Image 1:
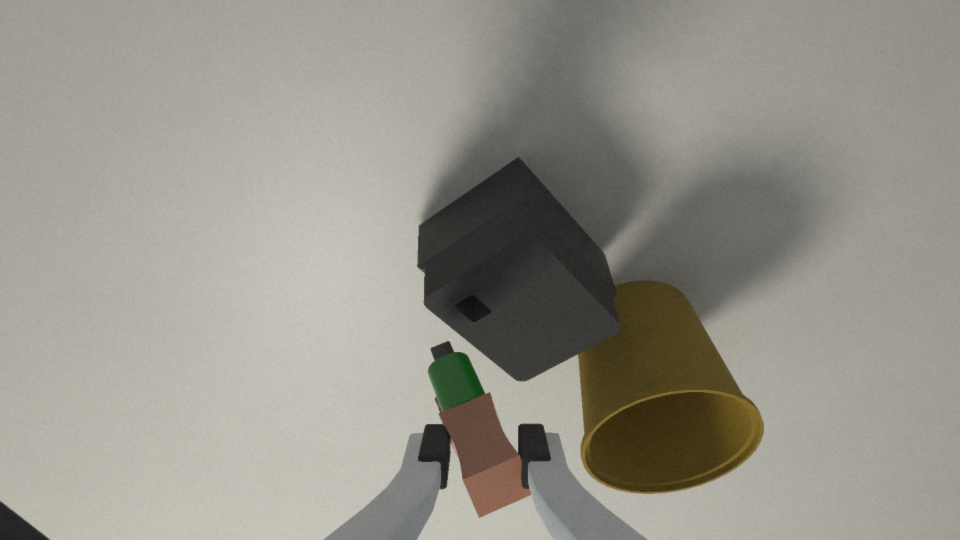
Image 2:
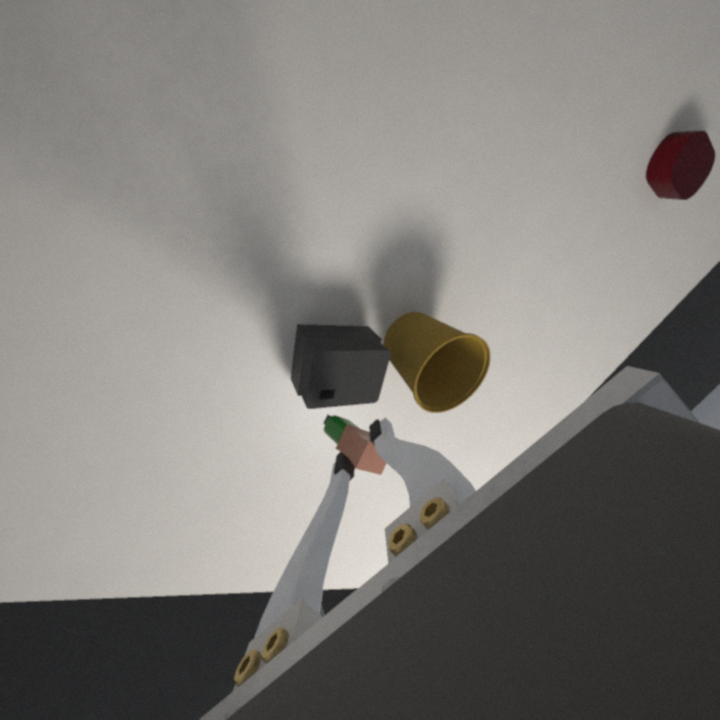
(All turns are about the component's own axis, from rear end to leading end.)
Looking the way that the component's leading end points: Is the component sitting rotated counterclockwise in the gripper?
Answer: Yes

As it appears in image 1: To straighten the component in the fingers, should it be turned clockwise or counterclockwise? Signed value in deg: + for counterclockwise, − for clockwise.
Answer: -13

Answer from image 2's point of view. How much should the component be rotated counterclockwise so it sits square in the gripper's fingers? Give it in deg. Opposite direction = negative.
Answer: -13

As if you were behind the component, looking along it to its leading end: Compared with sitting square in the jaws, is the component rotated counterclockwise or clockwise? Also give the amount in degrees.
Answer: 13° counterclockwise
